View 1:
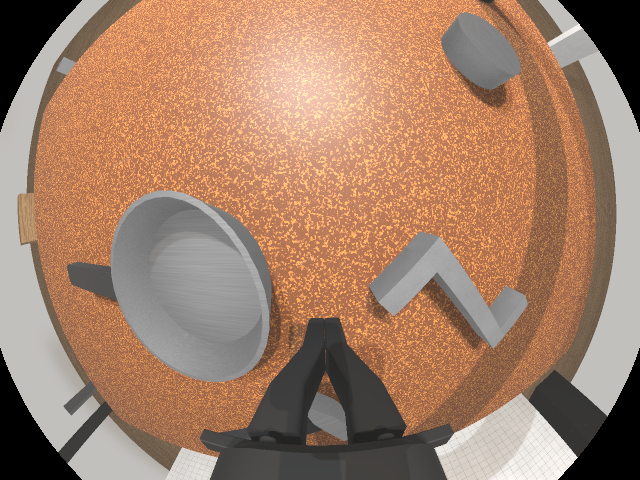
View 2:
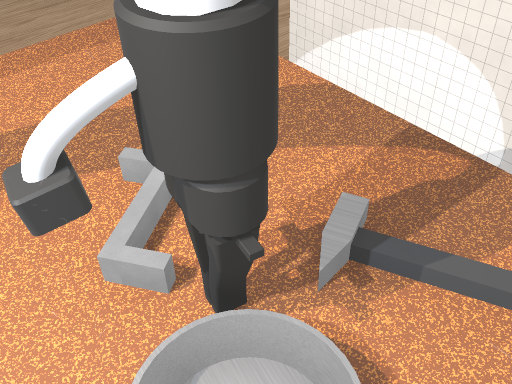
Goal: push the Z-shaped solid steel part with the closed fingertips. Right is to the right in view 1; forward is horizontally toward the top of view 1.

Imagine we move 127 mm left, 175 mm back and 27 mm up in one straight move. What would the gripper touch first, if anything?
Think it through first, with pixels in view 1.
Path of the gripper's tip: [324, 331] to [211, 448]
Height above the table: 7 mm to 34 mm
Nothing is in the way.
Answer: Nothing
